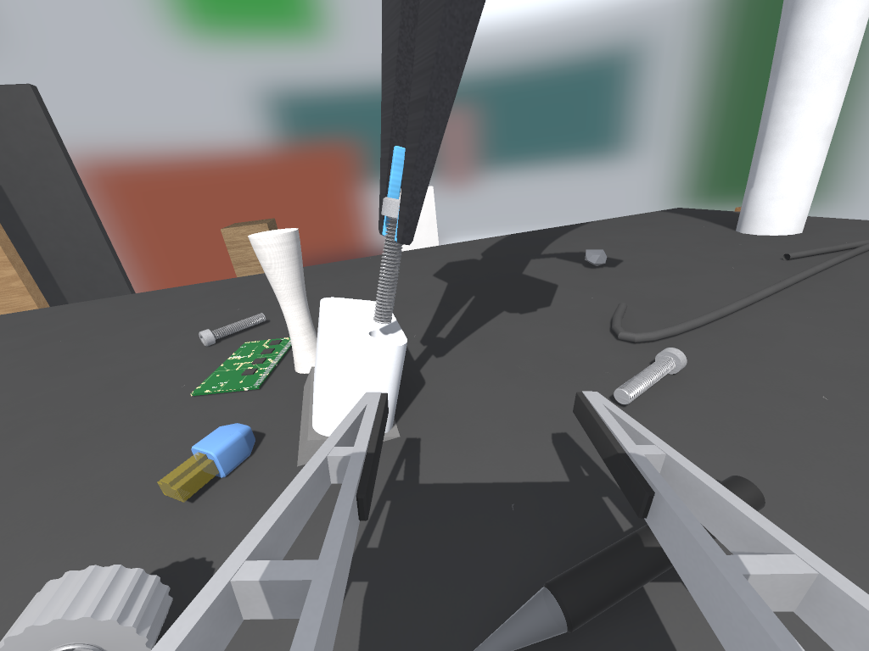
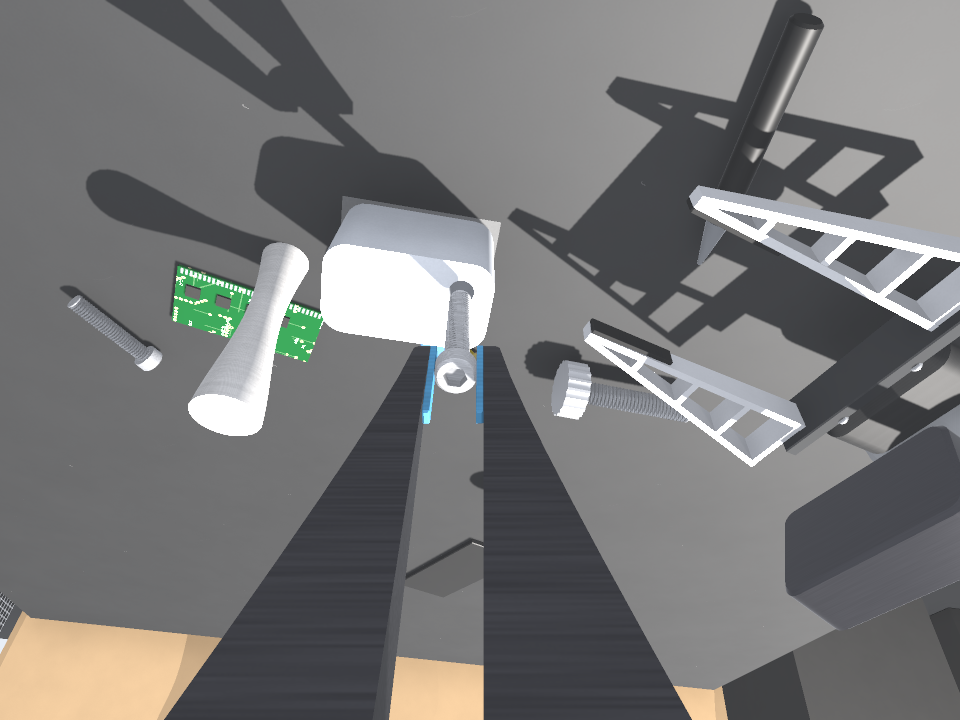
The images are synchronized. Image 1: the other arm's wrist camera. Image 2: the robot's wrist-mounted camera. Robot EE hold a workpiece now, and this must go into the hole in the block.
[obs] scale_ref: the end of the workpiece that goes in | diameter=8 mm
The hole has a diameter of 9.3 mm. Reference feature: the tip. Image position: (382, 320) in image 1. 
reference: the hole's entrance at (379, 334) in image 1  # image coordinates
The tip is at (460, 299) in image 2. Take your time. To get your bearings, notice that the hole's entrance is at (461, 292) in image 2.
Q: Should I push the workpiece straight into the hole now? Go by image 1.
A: Yes. It's lined up and straight, so guide it straight in.
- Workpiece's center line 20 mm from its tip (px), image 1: (389, 275)
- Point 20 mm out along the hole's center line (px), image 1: (386, 289)
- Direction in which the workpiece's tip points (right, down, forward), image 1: [-0.19, 0.93, 0.32]
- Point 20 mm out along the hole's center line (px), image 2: (459, 318)
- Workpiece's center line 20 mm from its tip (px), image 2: (458, 327)
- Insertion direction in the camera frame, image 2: [0.00, -0.54, 0.84]
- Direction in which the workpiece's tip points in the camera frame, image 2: [0.00, -0.54, 0.84]
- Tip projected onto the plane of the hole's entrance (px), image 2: (461, 291)
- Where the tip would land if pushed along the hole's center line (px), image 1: (380, 334)
